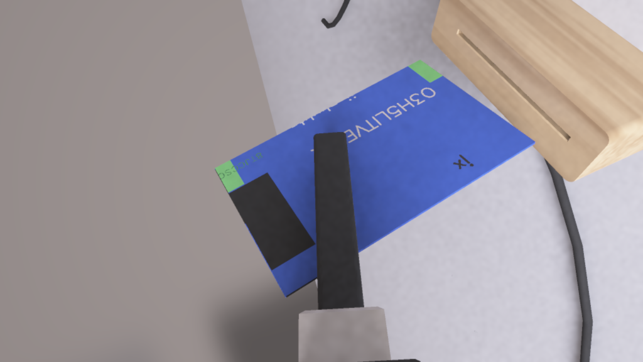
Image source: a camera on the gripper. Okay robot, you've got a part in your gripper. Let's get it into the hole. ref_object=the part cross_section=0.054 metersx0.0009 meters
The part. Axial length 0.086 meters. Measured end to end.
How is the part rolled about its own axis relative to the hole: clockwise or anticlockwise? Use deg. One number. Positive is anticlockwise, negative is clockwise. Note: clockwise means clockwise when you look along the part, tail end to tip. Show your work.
Across its tip, its midline runs from (422, 62) to (531, 139)
Matched to the hole, that would run from (423, 54) to (528, 147)
So it's rolled about 8° anticlockwise
Final answer: 8
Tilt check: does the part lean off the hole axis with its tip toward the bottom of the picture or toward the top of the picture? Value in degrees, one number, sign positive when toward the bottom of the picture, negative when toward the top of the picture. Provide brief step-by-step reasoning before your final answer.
Tip at (471, 96)
50 mm back along its center line: (347, 167)
If it were straight, that would be at (339, 145)
The difference has a component of 23.8 px toward the bottom of the picture
At about 3.21 px/mm, that's 23.8 / 3.21 = 7.4 mm
Its tail end leans asin(7.4 / 50) = 9° that way, so its tip points toward the top of the picture
Final answer: -9
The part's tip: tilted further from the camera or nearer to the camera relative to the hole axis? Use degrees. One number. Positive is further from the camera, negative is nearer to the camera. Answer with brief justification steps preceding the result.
Tip at (471, 96)
50 mm back along its center line: (347, 167)
If it were straight, that would be at (339, 145)
The difference has a component of 1.7 px further from the camera
At about 1.0 px/mm, that's 1.7 / 1.0 = 1.7 mm
Its tail end leans asin(1.7 / 50) = 2° that way, so its tip points nearer to the camera
Final answer: -2
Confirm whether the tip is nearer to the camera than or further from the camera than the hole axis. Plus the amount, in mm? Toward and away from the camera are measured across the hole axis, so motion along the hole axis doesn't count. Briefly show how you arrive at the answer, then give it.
Tip at (471, 96), hole at (507, 80)
Gap along the axis ≈ 9.2 mm
Pushed straight in, it lands at (493, 88)
Its miss has a component of 15.9 px further from the camera
Scale that way ≈ 2.13 px/mm
Offset = 15.9 / 2.13 = 7.5 mm
Final answer: Further, 7.5 mm
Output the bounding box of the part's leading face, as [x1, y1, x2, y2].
[422, 61, 532, 140]
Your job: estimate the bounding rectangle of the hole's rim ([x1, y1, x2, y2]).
[458, 31, 567, 138]
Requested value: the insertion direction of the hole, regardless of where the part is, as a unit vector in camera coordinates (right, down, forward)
[0.91, -0.35, 0.24]
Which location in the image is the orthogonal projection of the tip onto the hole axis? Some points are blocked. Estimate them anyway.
(484, 88)
